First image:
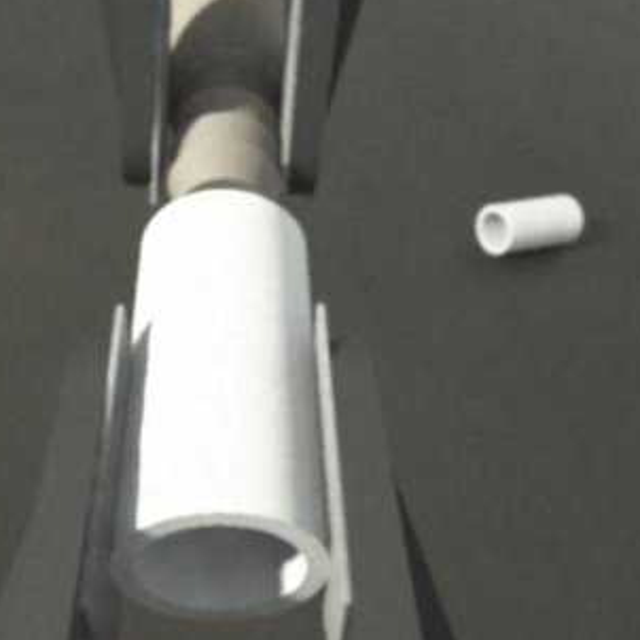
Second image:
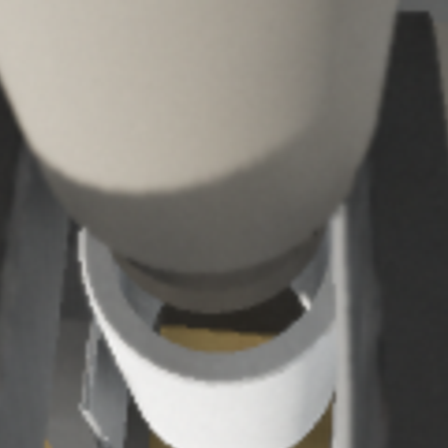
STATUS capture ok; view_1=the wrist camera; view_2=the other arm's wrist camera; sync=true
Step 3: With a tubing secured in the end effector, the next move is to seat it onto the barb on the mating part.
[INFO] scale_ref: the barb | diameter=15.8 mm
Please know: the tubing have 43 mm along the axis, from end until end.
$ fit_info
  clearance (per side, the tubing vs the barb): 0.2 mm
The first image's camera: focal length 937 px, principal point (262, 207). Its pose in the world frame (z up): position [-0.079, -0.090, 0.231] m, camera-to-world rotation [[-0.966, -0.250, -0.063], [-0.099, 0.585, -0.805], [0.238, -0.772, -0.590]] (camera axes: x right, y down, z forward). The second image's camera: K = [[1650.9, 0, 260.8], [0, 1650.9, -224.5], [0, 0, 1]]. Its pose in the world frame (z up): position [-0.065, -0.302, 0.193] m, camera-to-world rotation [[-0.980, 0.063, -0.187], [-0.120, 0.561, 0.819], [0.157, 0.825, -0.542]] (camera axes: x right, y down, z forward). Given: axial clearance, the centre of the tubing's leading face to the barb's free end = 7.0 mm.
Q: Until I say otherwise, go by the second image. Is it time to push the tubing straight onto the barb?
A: Yes. It's lined up and straight, so slide it straight on.
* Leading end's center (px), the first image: (224, 250)
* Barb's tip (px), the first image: (224, 213)
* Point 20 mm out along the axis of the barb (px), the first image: (222, 327)
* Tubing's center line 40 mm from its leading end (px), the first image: (220, 540)
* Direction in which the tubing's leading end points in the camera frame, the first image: [-0.02, -0.66, 0.75]
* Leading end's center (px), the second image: (220, 238)
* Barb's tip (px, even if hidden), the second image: (216, 214)
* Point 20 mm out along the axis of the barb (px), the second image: (224, 278)
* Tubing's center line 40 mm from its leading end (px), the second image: (232, 342)
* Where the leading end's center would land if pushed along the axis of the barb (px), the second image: (217, 213)
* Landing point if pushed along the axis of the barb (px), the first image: (225, 213)
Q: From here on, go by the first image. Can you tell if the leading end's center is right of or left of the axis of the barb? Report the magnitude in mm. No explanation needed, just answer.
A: Right, 0.1 mm
